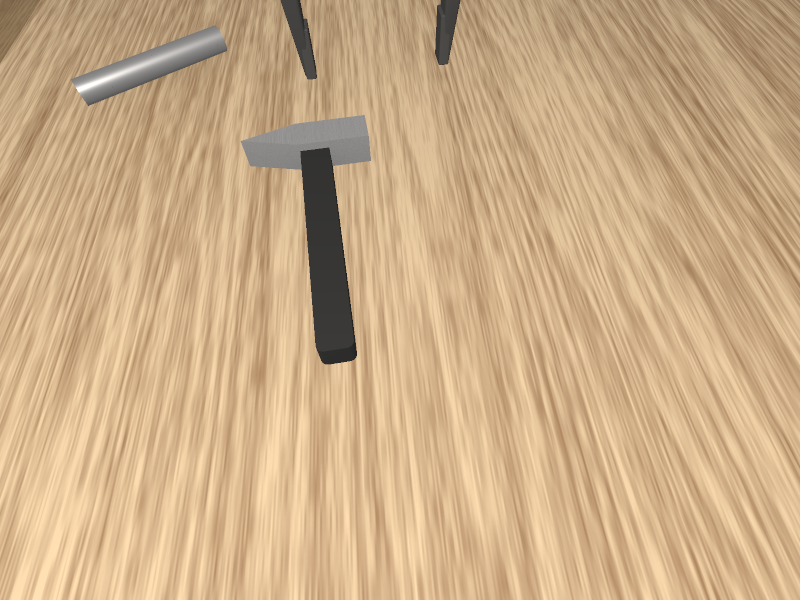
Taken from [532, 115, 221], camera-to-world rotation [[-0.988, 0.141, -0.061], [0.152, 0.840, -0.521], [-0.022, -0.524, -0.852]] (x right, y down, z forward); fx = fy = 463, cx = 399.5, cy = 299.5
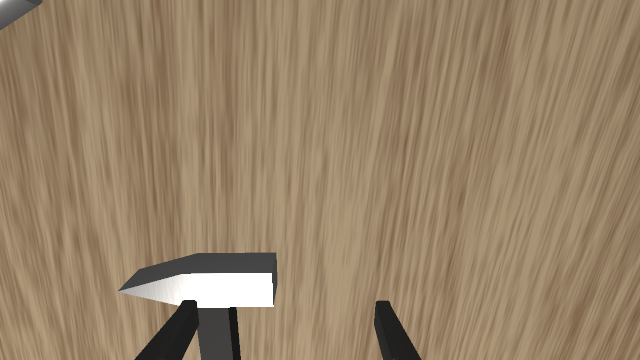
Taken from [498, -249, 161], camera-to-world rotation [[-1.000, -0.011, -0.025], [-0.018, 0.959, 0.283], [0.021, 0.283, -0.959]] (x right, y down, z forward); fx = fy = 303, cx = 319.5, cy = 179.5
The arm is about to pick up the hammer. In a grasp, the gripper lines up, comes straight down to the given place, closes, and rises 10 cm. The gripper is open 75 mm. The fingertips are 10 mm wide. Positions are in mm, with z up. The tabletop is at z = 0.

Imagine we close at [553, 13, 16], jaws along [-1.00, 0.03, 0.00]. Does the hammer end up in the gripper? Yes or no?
No
